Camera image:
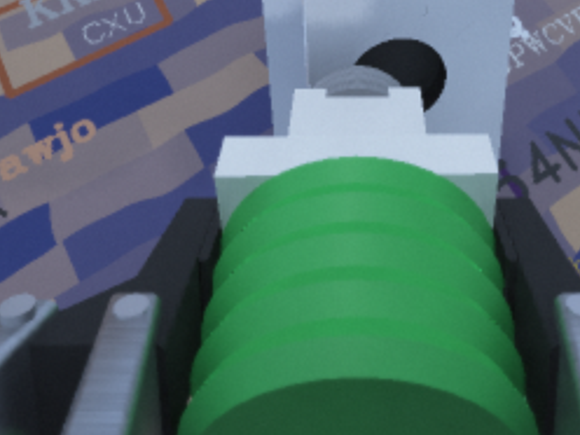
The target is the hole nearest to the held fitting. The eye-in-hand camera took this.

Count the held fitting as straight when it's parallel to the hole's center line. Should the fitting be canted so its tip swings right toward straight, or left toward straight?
Left
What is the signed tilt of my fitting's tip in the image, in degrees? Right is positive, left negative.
8°
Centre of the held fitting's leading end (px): [357, 106]
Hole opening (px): [397, 81]
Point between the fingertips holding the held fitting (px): [357, 242]
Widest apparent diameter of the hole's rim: 100 px
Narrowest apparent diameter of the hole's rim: 82 px
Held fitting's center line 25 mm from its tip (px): [357, 184]
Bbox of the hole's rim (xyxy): [348, 38, 446, 122]
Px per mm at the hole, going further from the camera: 3.4
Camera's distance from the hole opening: 16.6 cm
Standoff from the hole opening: 8.1 mm
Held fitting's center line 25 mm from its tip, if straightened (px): [376, 182]
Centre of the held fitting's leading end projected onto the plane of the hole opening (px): [352, 86]
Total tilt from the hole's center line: 8°
